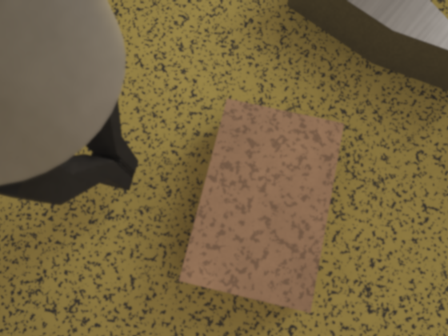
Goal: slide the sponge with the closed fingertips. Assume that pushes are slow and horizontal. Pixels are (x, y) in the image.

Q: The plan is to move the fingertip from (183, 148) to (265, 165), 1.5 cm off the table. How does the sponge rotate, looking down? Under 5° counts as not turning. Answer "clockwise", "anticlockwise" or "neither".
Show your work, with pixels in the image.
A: In the image, it goes mostly right.
The center of mass is at (263, 203).
The push's line passes above the center of mass.
Pushing right, above the center of mass, turns it clockwise.
Answer: clockwise
